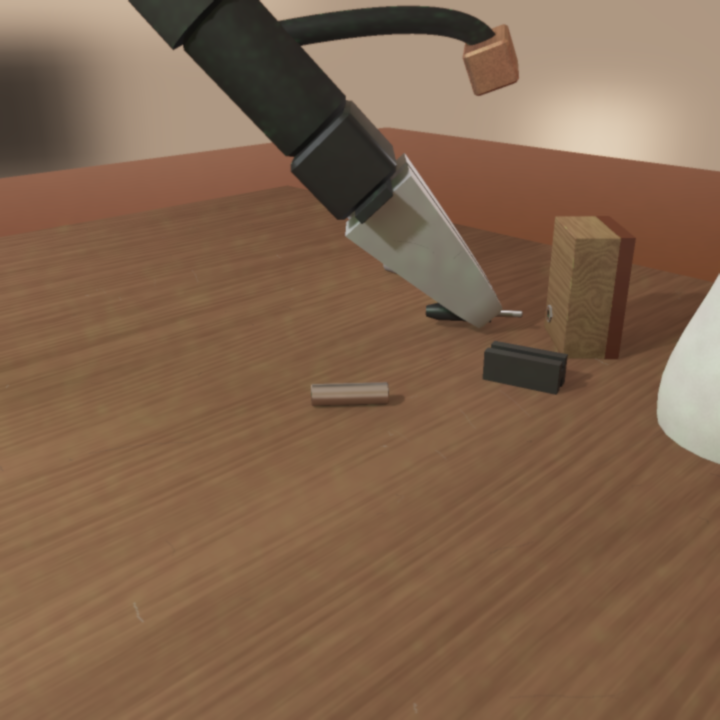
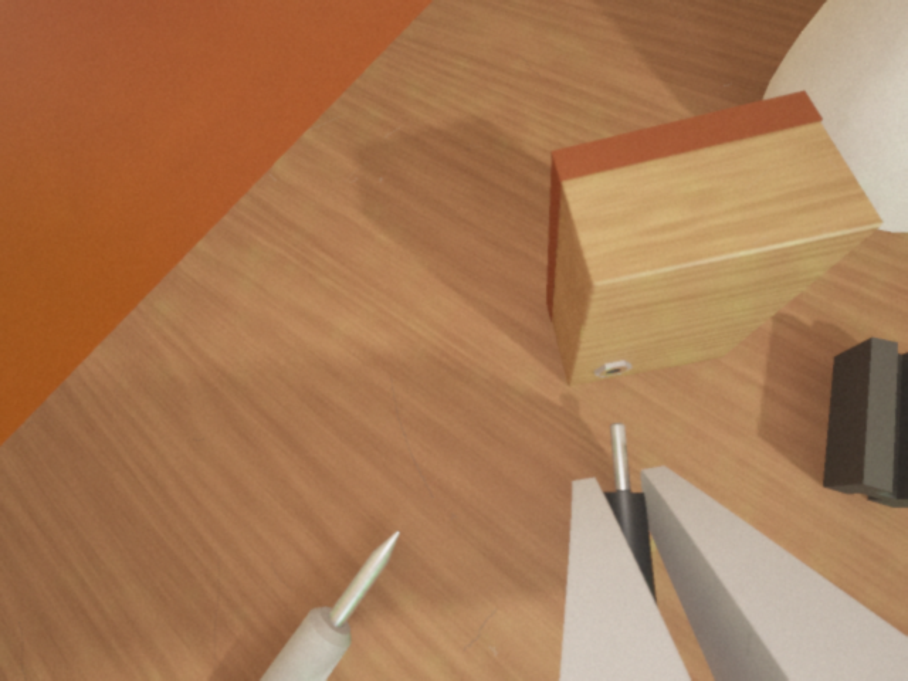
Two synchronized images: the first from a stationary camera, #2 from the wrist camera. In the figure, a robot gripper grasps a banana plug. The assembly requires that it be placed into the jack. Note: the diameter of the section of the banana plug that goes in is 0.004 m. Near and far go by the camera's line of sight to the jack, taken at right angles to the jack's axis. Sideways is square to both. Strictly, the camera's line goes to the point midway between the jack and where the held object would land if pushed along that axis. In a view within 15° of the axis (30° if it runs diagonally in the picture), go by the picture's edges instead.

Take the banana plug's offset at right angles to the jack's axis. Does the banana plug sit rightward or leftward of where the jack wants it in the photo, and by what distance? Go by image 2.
Leftward, 3 mm
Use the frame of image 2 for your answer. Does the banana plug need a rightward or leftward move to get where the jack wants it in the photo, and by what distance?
Rightward, 3 mm
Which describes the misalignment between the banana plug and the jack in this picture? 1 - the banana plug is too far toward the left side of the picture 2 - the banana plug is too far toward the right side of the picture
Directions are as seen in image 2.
1
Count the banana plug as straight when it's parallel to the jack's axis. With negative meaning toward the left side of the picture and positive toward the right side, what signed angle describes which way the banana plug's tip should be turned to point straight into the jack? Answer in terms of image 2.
-10°
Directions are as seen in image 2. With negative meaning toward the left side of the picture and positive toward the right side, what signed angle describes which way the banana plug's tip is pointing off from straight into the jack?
+10°
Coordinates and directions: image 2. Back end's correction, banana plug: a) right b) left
a
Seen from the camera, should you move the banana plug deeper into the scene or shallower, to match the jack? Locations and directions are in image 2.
Shallower
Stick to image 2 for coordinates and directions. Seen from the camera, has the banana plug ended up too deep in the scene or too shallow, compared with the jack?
Too deep
